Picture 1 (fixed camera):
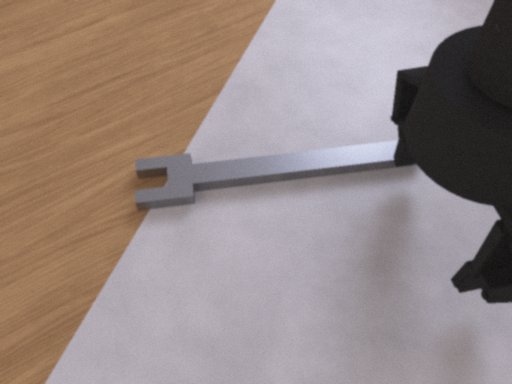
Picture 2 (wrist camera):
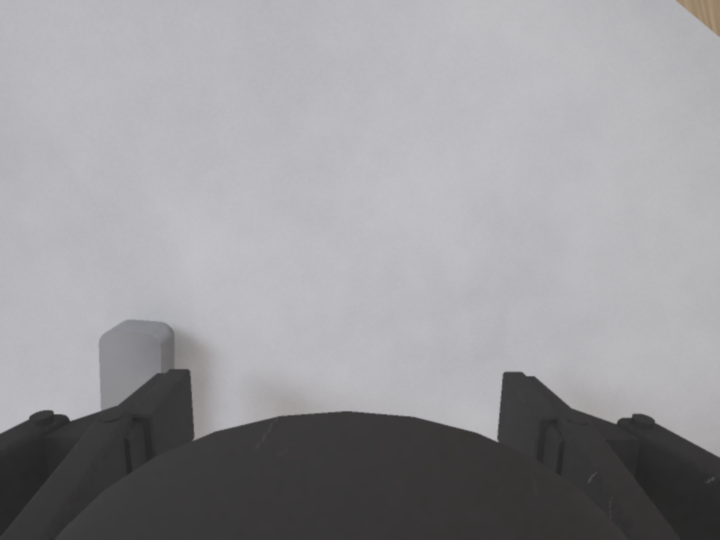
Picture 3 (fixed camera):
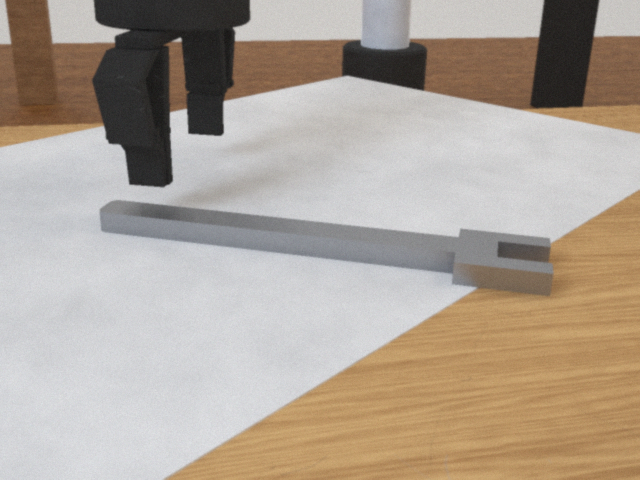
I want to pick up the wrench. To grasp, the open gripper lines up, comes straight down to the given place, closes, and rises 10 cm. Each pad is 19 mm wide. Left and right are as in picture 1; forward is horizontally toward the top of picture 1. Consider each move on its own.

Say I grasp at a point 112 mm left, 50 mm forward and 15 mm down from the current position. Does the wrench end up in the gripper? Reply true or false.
true

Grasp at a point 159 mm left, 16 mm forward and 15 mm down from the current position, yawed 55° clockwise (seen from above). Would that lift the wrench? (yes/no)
no

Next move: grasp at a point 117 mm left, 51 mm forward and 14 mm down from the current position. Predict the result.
It's held firmly, and lifts cleanly.
